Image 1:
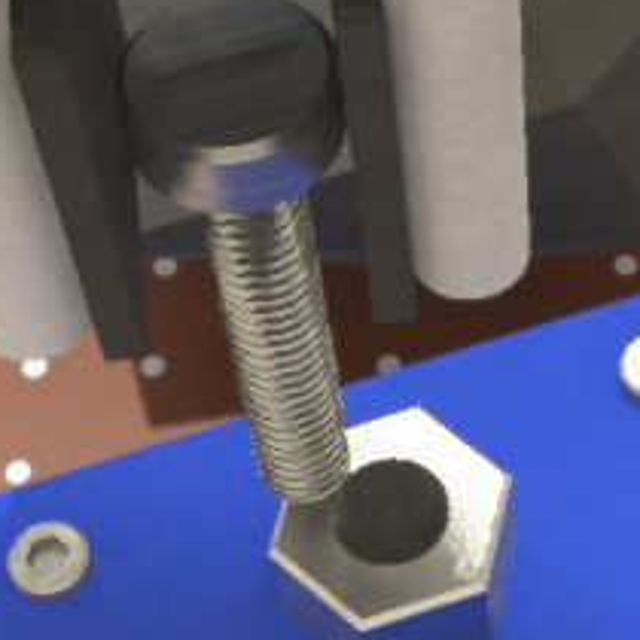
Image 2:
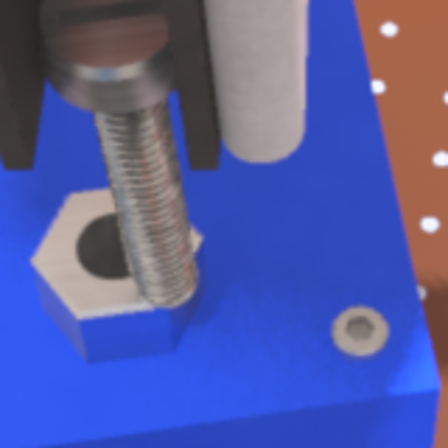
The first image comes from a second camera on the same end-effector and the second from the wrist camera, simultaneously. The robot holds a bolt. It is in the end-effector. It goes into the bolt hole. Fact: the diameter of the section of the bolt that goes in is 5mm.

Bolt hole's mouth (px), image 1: (390, 511)
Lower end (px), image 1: (305, 464)
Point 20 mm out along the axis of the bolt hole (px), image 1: (353, 314)
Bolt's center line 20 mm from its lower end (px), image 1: (262, 248)
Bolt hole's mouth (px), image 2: (116, 245)
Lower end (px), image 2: (166, 281)
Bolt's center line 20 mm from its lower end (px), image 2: (136, 134)
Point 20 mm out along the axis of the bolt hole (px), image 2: (86, 87)
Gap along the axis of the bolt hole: 0 mm
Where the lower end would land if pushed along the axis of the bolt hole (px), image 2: (166, 283)
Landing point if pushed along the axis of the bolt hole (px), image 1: (305, 467)
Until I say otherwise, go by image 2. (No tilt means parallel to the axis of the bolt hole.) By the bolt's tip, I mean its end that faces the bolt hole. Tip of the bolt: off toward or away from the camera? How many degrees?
Away, 2°
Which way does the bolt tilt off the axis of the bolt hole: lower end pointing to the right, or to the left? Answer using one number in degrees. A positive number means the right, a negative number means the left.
2
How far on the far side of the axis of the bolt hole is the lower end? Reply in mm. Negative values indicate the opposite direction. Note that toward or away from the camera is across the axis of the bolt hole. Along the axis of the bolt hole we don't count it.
-4
